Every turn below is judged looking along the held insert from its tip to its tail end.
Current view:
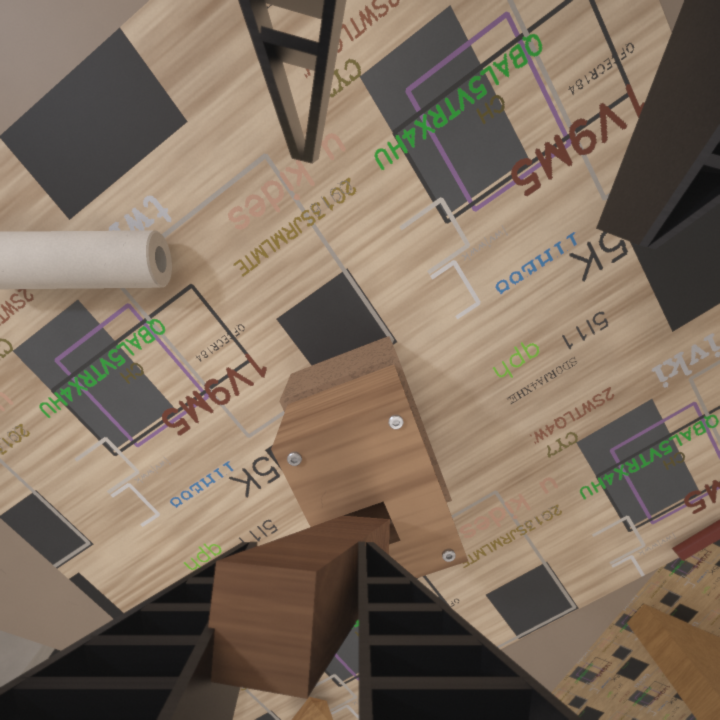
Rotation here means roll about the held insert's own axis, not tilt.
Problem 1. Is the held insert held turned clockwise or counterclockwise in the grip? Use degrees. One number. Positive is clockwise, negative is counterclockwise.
-3
